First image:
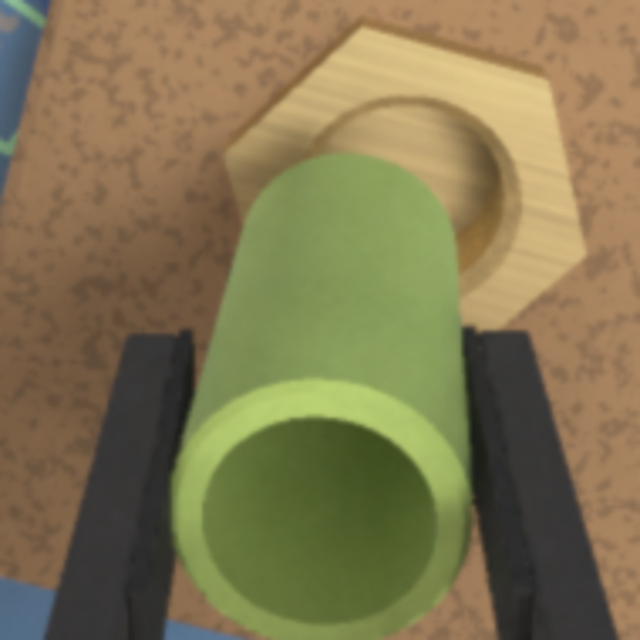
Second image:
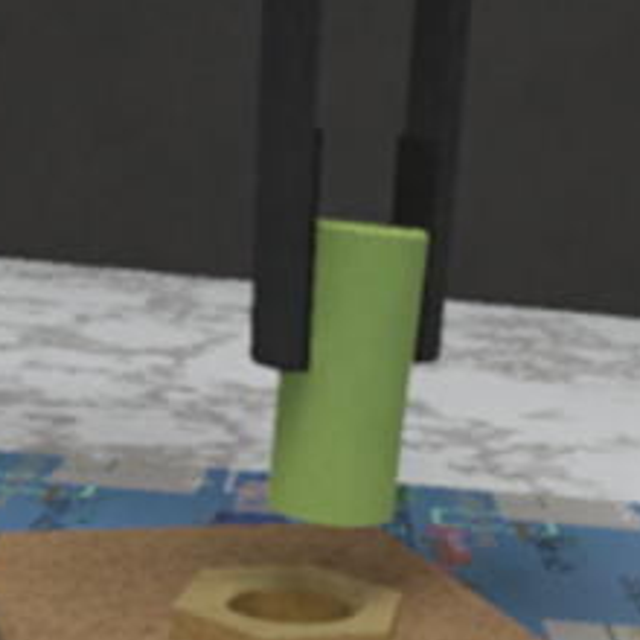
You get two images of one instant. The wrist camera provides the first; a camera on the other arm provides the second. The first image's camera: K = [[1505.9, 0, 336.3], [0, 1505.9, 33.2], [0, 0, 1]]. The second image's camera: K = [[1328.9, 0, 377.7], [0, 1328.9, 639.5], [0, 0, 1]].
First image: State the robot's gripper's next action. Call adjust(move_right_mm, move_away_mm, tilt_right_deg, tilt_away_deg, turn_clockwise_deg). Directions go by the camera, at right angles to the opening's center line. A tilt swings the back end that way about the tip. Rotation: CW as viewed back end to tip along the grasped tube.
adjust(7.2, 1.3, 2, 0, 0)

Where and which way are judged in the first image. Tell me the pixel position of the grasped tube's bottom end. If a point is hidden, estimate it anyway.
(348, 254)

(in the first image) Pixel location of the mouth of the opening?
(406, 205)

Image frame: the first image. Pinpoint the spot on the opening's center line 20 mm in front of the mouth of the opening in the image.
(412, 271)

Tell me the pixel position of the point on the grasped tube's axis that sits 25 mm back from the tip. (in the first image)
(337, 358)

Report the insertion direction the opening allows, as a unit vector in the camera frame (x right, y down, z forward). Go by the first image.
[0.01, -0.26, 0.96]

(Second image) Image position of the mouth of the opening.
(290, 598)

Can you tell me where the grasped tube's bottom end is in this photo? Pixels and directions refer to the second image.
(329, 509)

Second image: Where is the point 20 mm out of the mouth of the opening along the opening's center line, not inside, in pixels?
(297, 499)

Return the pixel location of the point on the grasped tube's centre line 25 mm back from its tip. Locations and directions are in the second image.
(344, 379)

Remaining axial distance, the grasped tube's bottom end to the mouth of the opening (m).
0.018 m

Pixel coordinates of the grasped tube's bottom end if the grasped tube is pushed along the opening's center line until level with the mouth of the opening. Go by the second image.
(323, 595)

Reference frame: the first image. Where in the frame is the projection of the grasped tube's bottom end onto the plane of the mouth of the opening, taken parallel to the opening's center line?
(348, 197)

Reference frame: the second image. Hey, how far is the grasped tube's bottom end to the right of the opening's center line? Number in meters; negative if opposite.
0.006

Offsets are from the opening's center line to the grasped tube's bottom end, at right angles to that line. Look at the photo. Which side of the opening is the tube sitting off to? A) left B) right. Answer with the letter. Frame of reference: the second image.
B

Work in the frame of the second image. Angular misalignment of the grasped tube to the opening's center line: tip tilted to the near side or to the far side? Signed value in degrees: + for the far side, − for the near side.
-1
